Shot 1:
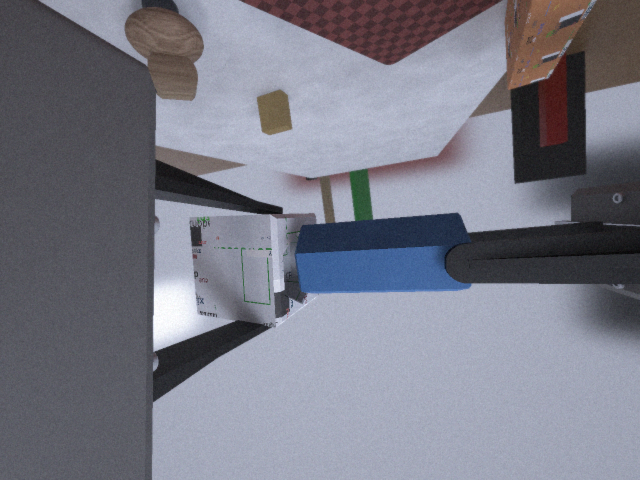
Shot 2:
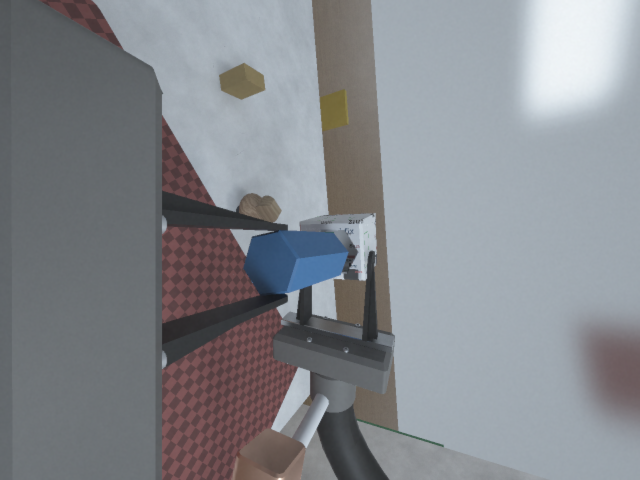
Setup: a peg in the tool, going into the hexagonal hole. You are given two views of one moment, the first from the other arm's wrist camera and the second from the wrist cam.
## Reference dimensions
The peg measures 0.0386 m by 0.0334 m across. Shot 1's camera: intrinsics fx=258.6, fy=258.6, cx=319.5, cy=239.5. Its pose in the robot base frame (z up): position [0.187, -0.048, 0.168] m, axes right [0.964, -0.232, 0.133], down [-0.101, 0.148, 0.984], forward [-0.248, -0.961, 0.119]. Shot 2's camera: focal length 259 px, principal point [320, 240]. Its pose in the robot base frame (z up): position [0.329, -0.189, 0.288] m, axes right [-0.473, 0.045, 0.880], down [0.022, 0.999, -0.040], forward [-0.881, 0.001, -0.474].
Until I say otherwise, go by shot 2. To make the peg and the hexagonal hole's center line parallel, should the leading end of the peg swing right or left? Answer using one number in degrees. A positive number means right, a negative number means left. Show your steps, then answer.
Leading end at [326, 255]
50 mm back along its center line: [293, 260]
If it were straight, that would be at [297, 275]
The difference has a component of 4.9 px left
At about 1.44 px/mm, that's 4.9 / 1.44 = 3.4 mm
Its tail end leans asin(3.4 / 50) = 4° that way, so its leading end points right
So: -4
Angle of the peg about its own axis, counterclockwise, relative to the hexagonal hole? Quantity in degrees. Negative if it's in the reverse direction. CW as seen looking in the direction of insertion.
10
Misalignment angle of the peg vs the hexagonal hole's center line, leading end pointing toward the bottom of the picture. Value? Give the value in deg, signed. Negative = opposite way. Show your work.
Leading end at [326, 255]
50 mm back along its center line: [293, 260]
If it were straight, that would be at [297, 275]
The difference has a component of 13.9 px toward the top of the picture
At about 1.54 px/mm, that's 13.9 / 1.54 = 9.0 mm
Its tail end leans asin(9.0 / 50) = 10° that way, so its leading end points toward the bottom of the picture
So: 10
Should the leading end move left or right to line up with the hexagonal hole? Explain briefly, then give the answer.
Leading end at [326, 255], hexagonal hole at [333, 251]
Gap along the axis ≈ 4.2 mm
Pushed straight in, it lands at [328, 254]
Its miss has a component of 5.0 px left
Scale that way ≈ 1.17 px/mm
Offset = 5.0 / 1.17 = 4.3 mm
So: Right
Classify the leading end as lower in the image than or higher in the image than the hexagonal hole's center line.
Lower
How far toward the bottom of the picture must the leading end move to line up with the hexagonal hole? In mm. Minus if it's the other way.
-2.8
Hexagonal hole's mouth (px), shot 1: [301, 267]
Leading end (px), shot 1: [305, 260]
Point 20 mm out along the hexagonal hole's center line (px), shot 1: [335, 269]
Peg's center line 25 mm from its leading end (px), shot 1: [352, 258]
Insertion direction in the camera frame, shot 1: [-0.92, -0.01, 0.40]
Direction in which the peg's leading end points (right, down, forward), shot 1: [-0.97, 0.06, 0.23]
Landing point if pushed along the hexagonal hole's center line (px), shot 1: [298, 260]
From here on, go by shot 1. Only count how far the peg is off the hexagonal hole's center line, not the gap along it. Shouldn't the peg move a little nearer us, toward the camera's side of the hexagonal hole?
No
